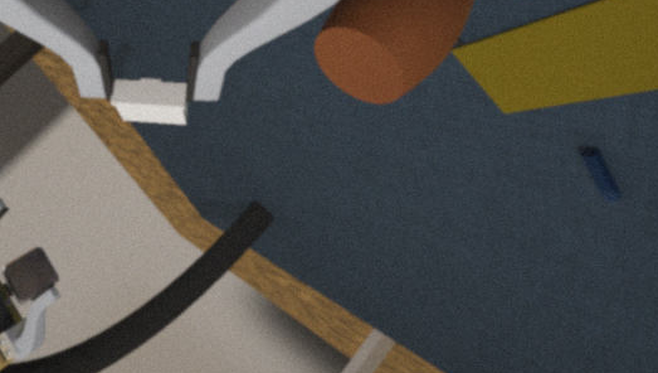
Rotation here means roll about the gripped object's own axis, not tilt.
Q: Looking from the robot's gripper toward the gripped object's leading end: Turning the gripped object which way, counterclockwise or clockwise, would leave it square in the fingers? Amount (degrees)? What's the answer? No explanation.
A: Counterclockwise, 5.7°
